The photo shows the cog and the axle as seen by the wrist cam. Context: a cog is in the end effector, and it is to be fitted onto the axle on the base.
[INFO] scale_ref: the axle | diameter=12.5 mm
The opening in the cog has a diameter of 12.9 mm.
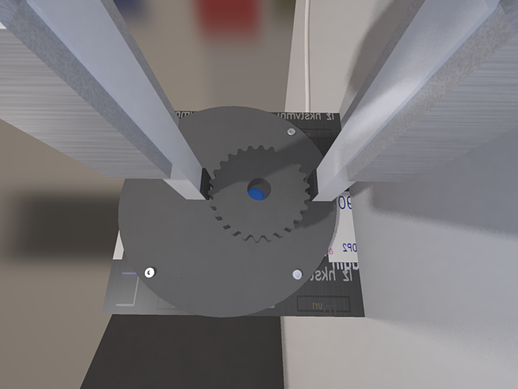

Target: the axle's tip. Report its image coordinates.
(254, 196)
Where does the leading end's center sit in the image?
(259, 194)
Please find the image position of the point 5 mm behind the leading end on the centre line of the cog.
(259, 191)
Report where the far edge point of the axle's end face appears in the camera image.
(254, 189)
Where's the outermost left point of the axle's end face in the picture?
(246, 196)
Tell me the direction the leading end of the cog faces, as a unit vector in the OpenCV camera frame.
[0.00, 0.34, 0.94]
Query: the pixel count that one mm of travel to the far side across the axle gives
1.6
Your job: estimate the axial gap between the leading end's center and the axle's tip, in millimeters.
3.5
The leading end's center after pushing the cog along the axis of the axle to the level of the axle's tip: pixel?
(259, 196)
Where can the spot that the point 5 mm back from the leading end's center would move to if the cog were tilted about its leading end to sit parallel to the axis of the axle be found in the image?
(259, 191)
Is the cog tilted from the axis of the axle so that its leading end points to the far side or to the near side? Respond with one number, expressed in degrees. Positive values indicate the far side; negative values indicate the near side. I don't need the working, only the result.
-2
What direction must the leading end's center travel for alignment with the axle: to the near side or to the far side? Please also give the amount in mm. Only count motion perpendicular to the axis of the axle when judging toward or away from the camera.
0.2 mm to the near side
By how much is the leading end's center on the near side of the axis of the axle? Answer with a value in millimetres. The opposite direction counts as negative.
-0.2
